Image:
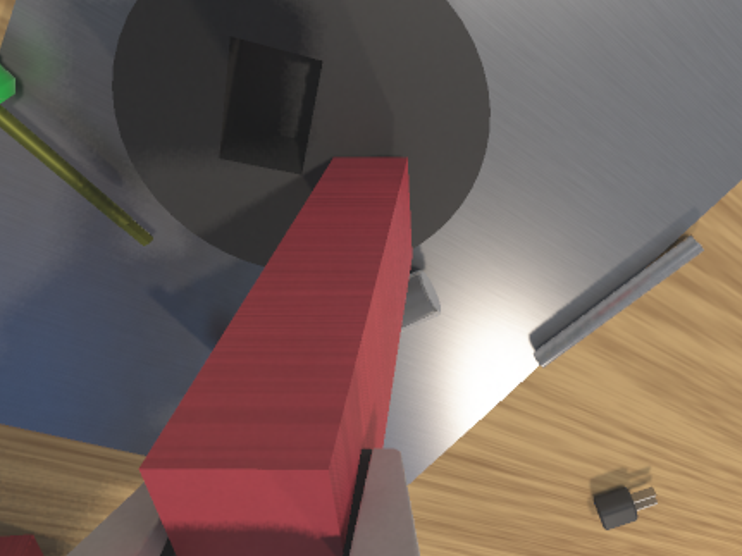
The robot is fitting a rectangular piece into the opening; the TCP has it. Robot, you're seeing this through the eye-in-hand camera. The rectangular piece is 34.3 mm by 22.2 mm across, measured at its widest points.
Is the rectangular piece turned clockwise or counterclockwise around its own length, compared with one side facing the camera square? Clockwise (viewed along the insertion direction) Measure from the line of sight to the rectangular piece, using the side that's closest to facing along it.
Counterclockwise
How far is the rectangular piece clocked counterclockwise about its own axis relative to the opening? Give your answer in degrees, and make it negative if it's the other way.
18
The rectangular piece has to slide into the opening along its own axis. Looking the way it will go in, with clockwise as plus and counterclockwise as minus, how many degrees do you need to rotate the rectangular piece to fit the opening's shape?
+18°
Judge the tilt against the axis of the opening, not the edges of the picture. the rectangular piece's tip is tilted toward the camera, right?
no
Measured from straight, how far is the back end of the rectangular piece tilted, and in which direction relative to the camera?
5°, toward the camera
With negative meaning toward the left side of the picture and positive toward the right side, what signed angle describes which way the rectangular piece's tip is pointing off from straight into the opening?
+11°
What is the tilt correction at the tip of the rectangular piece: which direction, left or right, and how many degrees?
Left, 11°
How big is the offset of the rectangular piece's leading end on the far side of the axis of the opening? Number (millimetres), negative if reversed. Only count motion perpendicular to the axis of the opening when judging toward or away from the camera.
25.9
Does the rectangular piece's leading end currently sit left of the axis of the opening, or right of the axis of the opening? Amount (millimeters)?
Right, 32.5 mm
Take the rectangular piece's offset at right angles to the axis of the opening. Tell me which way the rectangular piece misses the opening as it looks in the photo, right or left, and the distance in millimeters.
Right, 32.5 millimeters
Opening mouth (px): [269, 111]
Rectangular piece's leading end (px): [374, 209]
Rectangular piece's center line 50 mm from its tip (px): [344, 300]
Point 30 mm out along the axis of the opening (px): [254, 158]
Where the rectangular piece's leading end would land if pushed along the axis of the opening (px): [374, 200]
